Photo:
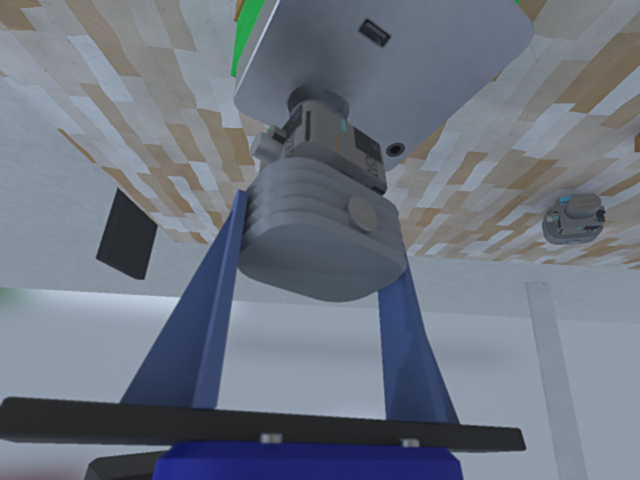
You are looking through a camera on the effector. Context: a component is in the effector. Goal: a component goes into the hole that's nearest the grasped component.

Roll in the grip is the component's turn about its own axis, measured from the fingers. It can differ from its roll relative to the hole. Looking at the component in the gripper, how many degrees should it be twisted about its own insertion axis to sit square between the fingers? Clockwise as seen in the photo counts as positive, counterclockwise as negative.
-11°
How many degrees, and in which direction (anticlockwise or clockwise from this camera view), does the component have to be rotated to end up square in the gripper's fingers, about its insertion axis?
11°, anticlockwise
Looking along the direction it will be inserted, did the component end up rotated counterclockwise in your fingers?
No
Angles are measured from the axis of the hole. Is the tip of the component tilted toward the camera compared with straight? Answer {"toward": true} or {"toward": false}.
{"toward": false}
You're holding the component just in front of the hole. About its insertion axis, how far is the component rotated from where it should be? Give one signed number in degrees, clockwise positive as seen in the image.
+4°
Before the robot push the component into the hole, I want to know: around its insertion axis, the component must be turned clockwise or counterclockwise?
Counterclockwise
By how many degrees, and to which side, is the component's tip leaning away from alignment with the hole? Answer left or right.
4 degrees, right
